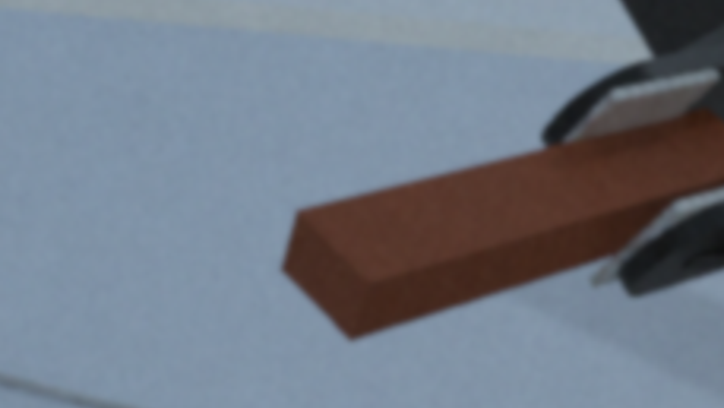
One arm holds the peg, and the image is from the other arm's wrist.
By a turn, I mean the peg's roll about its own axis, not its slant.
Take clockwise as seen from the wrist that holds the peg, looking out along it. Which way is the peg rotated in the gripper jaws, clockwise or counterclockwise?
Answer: clockwise

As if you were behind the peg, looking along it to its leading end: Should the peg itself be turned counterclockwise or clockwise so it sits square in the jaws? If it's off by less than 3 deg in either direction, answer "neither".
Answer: counterclockwise

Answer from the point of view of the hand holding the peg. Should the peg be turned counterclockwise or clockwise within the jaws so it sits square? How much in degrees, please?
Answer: 22 deg counterclockwise

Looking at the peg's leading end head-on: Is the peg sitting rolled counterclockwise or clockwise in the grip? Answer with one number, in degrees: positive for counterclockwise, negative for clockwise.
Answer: 22
